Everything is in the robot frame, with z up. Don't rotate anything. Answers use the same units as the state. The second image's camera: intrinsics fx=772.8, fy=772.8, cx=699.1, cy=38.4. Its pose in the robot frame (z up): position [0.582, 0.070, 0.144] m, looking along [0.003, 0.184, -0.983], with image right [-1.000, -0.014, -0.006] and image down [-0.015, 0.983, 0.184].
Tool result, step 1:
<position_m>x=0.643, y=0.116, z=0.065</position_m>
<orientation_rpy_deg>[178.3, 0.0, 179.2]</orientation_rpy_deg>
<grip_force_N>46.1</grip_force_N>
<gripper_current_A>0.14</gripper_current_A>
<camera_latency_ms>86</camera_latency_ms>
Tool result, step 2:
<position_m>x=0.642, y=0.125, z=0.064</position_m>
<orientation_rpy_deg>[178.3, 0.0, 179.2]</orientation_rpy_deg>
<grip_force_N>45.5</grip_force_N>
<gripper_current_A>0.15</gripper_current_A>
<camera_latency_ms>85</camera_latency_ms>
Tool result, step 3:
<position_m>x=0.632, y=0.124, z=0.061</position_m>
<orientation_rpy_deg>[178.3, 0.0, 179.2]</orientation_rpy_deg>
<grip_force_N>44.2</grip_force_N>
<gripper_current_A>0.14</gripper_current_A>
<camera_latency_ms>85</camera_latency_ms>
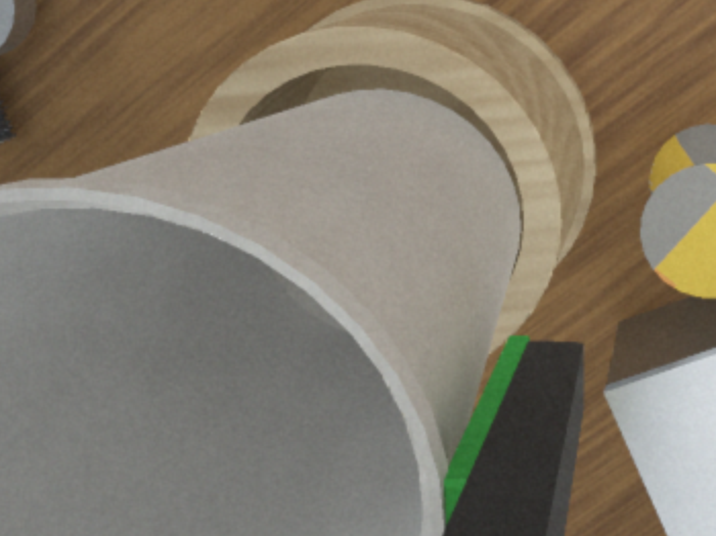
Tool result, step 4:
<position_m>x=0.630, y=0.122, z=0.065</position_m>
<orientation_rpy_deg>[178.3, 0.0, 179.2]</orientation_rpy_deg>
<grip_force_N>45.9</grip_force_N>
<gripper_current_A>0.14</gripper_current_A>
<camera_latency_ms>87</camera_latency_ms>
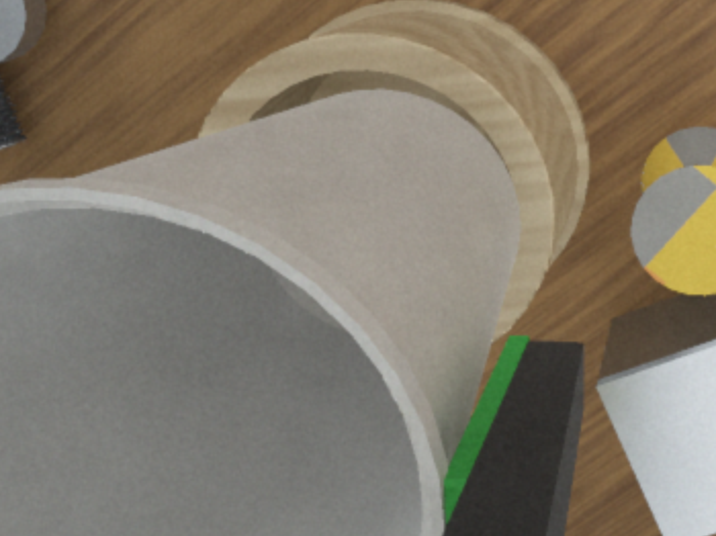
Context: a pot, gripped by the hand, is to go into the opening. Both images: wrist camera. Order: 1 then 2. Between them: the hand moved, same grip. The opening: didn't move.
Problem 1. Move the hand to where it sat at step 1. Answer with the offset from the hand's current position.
x=0.013, y=-0.006, z=0.000

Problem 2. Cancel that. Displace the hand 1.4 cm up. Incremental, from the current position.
x=0.000, y=0.000, z=0.014
